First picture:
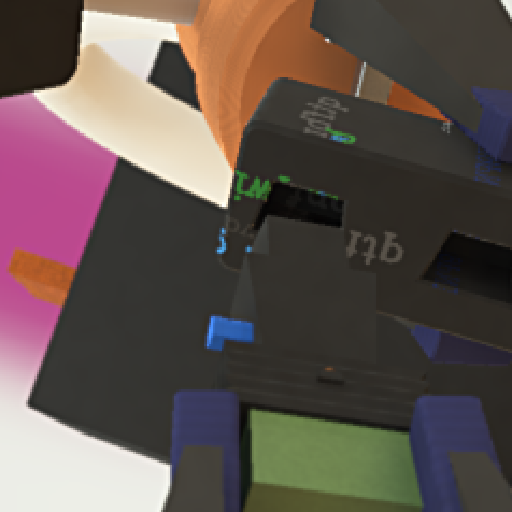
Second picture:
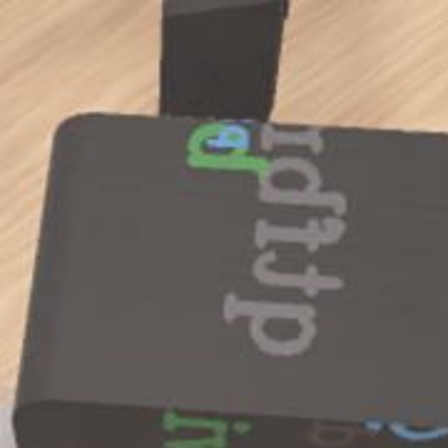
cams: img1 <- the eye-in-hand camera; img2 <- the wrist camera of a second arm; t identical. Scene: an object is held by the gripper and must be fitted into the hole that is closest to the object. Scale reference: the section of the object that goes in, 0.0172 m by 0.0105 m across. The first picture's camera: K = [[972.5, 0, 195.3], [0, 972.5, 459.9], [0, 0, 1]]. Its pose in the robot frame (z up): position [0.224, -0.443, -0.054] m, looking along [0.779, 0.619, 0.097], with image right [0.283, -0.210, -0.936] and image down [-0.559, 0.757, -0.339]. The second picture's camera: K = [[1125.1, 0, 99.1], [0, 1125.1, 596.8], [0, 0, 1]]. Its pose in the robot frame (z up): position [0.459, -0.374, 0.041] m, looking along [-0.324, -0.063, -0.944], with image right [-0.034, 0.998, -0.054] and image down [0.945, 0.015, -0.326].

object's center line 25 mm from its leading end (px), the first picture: (306,331)
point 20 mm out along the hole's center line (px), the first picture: (280,267)
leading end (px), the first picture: (297,247)
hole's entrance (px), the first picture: (301,218)
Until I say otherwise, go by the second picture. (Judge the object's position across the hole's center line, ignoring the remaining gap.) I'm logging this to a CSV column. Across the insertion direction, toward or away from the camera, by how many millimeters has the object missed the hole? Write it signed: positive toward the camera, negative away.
-1.5
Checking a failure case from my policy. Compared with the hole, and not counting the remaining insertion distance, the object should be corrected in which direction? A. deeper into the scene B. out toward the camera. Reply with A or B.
B
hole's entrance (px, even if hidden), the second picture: (249,243)
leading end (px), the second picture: (215,88)
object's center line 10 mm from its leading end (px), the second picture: (221,30)
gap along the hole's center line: 1.83 cm
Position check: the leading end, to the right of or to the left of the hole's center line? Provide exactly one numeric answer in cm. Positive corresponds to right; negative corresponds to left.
-0.39
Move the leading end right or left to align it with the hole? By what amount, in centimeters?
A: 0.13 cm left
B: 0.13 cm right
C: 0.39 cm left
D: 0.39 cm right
D
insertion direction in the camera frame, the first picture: [0.26, -0.62, 0.74]
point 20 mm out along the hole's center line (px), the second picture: (261,62)
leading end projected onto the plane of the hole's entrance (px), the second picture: (202,253)
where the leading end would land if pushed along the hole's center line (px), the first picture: (314,202)
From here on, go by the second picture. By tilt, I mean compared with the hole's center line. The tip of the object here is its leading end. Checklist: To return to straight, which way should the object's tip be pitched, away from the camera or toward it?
The tip should be pitched 14° away from the camera.
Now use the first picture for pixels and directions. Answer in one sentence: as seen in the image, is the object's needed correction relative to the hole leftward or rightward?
Its needed correction is leftward.
